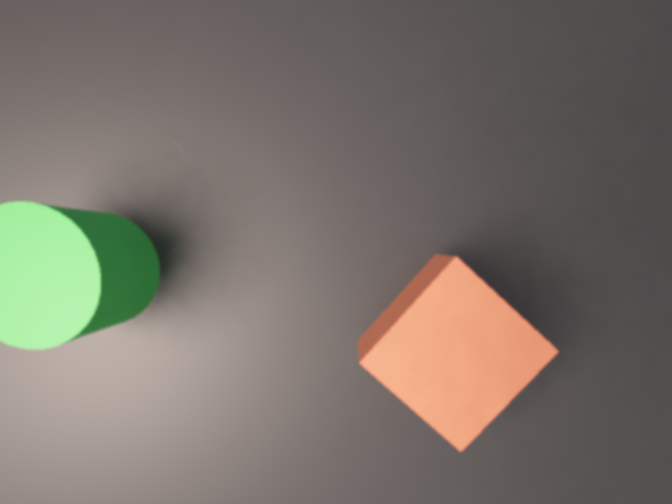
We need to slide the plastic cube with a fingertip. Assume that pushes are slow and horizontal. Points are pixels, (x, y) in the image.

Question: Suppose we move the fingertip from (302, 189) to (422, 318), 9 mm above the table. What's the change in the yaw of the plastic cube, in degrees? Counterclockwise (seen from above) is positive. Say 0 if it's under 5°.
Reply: 0
